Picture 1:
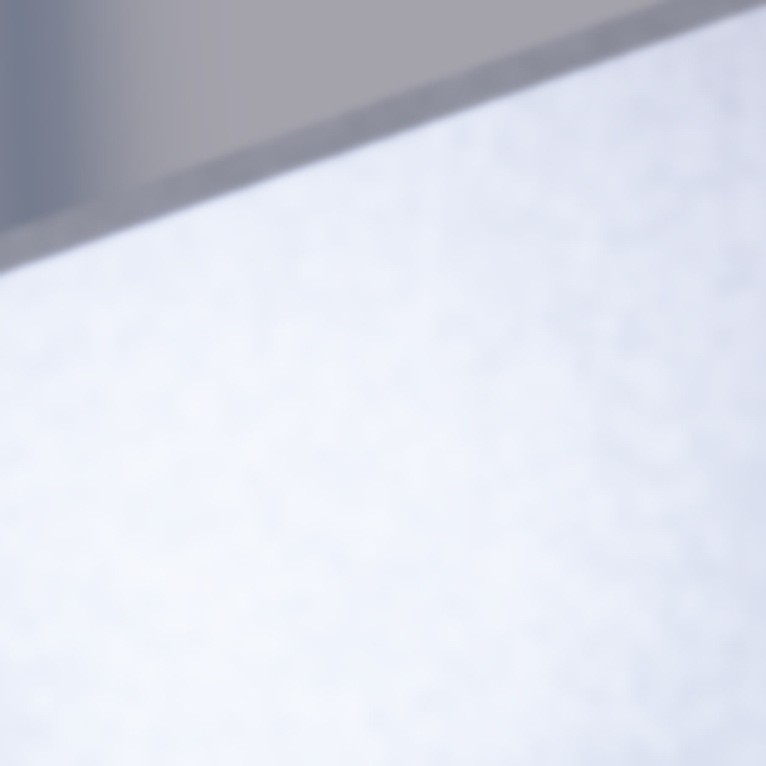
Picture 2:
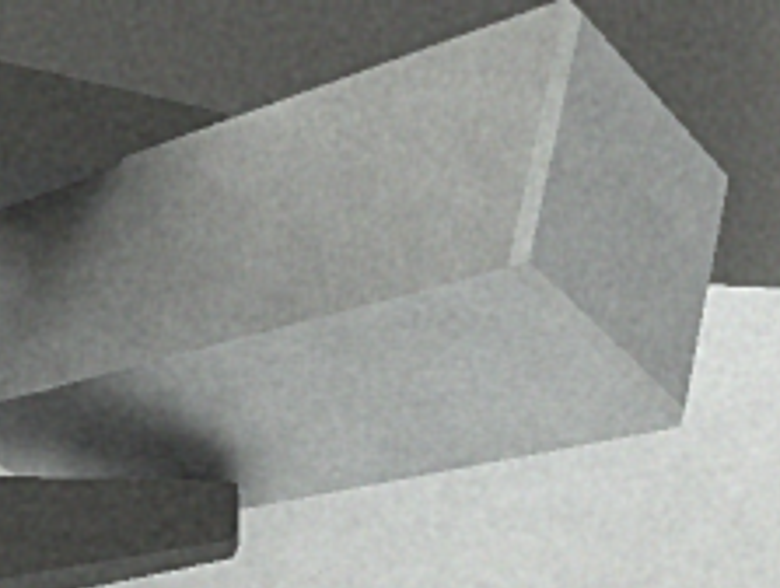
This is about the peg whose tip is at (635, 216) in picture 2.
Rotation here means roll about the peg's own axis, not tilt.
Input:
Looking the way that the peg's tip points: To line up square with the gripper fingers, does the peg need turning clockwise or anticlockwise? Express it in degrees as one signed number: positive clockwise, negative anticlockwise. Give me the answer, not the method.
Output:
19.4
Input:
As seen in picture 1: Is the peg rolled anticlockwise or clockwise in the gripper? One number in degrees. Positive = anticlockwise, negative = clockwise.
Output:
19.4
